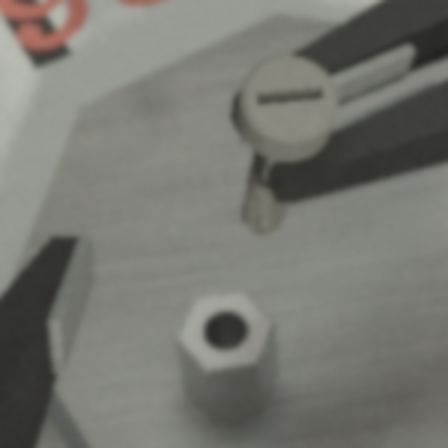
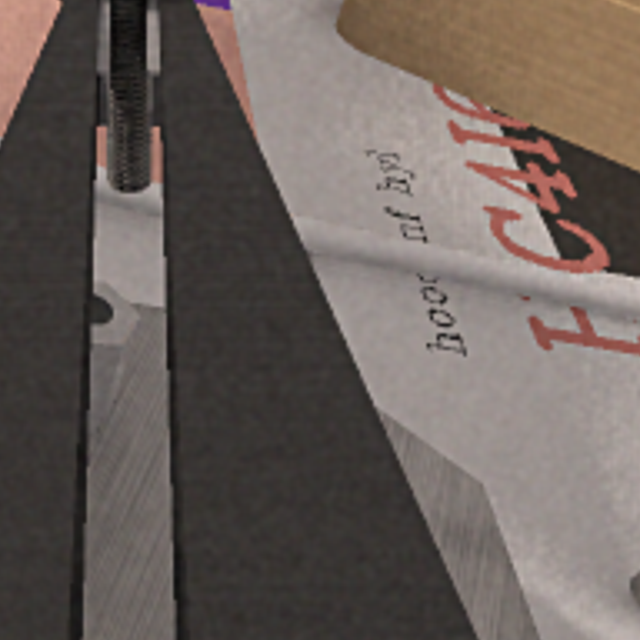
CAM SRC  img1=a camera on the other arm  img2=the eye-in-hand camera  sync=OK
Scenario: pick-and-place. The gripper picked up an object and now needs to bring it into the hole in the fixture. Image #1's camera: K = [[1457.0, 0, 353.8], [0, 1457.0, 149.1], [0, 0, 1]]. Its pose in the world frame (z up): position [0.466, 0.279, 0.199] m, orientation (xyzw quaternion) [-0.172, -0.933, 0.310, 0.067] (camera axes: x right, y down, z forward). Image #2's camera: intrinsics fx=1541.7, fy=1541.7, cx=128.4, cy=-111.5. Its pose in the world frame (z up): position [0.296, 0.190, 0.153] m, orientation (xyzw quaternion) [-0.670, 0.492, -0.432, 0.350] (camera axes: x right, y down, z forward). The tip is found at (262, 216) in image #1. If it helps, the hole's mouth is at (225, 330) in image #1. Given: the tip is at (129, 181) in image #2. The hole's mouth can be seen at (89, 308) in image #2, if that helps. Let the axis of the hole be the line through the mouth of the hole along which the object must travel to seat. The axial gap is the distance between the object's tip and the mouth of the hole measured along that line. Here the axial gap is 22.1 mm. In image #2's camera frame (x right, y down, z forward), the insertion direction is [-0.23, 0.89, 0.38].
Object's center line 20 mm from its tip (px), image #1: (279, 141)
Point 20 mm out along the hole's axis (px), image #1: (216, 243)
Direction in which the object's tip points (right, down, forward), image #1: [-0.14, 0.43, 0.89]
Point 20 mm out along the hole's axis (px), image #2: (129, 168)
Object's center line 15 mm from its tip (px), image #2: (129, 61)
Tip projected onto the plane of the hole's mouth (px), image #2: (84, 340)
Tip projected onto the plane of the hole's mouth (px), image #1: (268, 314)
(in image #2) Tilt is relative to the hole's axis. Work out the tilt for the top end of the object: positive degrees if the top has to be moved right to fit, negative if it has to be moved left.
+13.3°
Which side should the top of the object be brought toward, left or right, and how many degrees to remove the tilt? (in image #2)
Right, 13.3°
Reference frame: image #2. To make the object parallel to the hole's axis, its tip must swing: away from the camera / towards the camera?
Towards
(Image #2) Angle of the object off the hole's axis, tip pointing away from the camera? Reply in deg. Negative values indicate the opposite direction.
+2.8
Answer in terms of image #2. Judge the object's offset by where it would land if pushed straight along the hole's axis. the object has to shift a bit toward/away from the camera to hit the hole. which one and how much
away, 5.8 mm
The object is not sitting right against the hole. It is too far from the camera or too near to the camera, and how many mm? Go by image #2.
Too near to the camera, by 5.8 mm.
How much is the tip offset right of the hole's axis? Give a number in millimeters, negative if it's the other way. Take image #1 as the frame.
+5.5
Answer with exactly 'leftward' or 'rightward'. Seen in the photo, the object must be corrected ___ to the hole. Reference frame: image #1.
leftward
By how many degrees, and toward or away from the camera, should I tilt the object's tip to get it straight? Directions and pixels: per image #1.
12.2 degrees, toward the camera.
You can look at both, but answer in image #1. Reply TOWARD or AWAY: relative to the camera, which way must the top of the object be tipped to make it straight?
AWAY
